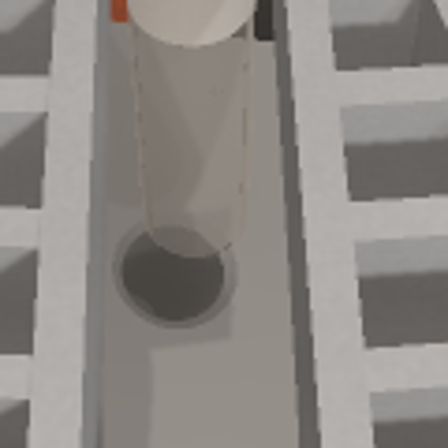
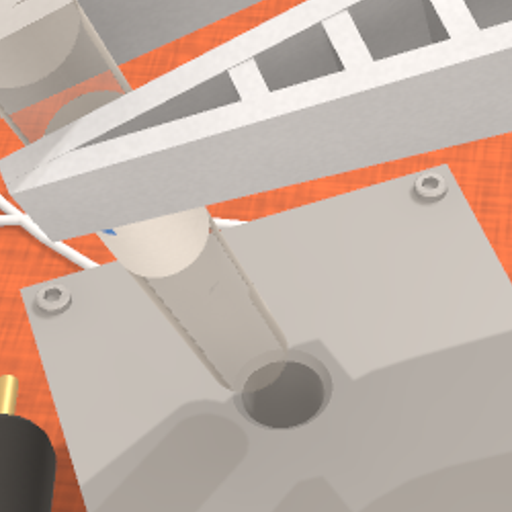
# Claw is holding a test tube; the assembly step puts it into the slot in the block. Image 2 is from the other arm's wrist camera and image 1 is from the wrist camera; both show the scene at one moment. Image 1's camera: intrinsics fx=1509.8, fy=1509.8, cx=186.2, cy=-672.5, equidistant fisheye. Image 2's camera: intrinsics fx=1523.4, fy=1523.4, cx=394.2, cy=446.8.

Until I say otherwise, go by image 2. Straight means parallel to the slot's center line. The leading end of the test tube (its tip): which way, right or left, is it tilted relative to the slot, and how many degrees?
Right, 10°
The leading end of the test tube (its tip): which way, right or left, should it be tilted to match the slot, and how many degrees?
Left, 10°
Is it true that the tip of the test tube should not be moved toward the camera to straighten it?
No
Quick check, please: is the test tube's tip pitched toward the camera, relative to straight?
No
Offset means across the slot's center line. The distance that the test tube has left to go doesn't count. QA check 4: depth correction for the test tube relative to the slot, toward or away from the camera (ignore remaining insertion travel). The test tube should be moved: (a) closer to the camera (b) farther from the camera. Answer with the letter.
b
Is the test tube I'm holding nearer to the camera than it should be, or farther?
It's nearer than it should be.
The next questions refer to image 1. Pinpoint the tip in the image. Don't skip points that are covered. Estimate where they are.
(195, 216)
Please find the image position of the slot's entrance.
(175, 270)
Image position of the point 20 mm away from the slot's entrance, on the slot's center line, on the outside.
(207, 236)
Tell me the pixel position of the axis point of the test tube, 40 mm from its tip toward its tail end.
(192, 56)
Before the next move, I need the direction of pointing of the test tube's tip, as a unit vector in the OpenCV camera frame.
[0.01, 0.89, 0.46]
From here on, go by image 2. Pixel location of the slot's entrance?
(282, 388)
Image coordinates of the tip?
(248, 355)
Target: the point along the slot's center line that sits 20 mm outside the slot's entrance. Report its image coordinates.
(271, 319)
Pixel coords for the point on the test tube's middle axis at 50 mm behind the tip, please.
(163, 236)
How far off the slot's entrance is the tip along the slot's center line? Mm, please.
12.6 mm
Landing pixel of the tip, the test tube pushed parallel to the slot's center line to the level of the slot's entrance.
(256, 397)
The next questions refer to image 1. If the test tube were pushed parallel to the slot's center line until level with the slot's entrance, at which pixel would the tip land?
(176, 239)
